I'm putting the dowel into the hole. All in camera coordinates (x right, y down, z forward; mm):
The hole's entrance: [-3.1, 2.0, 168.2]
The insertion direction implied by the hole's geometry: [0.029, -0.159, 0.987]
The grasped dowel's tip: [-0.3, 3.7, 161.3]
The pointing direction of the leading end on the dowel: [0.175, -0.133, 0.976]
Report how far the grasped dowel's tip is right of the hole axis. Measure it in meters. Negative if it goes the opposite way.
0.0030
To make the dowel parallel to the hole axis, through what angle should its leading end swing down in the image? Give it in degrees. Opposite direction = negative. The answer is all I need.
-1
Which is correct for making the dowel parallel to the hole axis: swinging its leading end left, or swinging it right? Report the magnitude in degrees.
8° left
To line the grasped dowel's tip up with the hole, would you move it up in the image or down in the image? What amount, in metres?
0.0005 m up
